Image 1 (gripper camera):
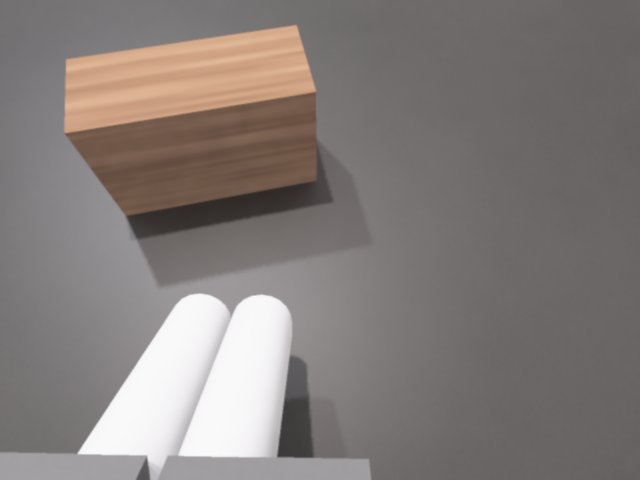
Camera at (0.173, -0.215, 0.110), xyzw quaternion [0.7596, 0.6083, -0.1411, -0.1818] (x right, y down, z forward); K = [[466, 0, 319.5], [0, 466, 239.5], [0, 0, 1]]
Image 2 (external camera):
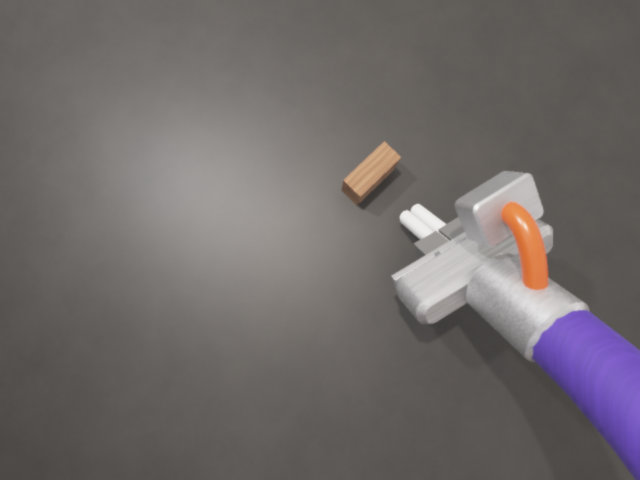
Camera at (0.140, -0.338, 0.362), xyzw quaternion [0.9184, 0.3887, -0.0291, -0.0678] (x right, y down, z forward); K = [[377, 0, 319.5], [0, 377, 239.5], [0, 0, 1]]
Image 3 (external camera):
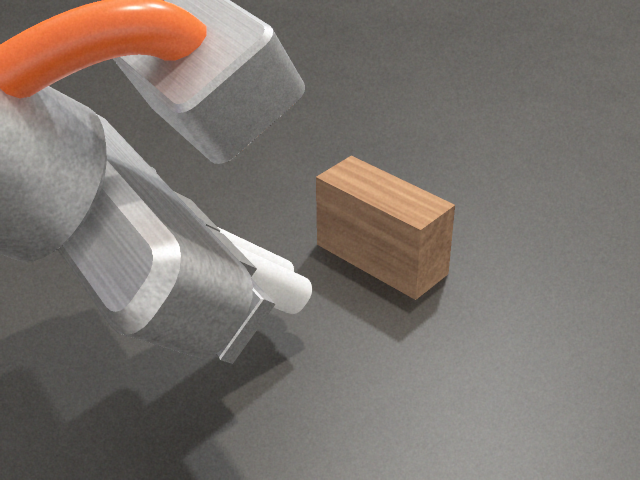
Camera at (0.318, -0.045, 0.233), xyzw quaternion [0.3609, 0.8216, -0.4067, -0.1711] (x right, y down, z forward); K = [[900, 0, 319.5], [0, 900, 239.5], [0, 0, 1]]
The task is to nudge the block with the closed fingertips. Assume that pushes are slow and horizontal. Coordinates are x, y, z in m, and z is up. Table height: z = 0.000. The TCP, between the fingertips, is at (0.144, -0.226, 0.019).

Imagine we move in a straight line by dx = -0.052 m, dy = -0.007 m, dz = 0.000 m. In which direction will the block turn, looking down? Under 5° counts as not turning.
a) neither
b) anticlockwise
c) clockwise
c
